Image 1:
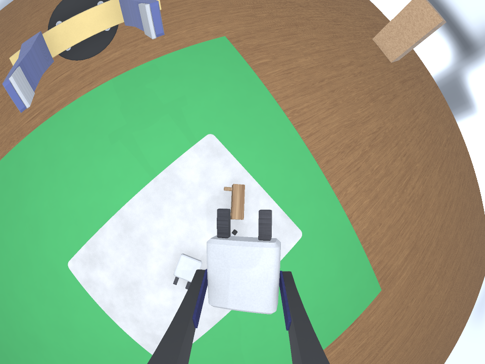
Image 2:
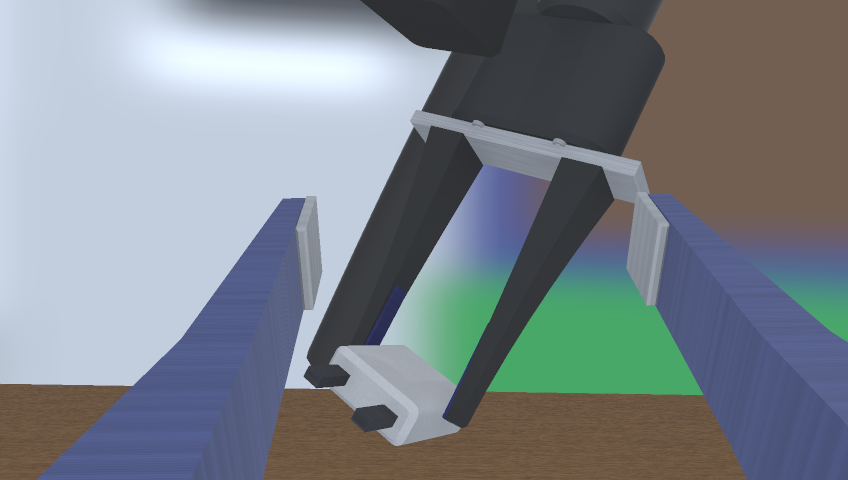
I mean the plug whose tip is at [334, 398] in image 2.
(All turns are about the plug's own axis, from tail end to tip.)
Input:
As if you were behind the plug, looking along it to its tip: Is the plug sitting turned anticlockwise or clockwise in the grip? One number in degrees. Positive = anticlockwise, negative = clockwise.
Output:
13
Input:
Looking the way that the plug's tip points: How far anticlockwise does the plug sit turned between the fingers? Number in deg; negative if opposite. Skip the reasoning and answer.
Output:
13
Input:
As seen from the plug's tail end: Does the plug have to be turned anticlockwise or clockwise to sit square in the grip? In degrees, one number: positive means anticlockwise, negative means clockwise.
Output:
-13
